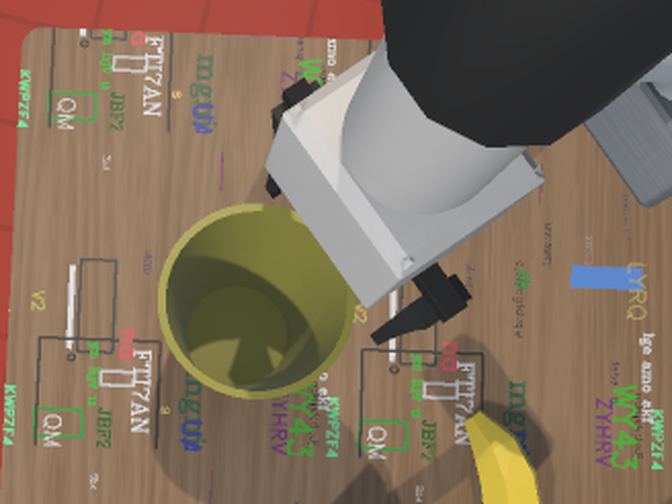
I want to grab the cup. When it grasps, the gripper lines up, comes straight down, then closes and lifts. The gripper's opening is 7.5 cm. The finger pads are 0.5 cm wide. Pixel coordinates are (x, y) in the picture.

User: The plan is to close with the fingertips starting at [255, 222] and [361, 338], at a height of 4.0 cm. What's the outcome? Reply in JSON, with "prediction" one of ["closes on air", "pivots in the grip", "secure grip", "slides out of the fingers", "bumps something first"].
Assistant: {"prediction": "slides out of the fingers"}
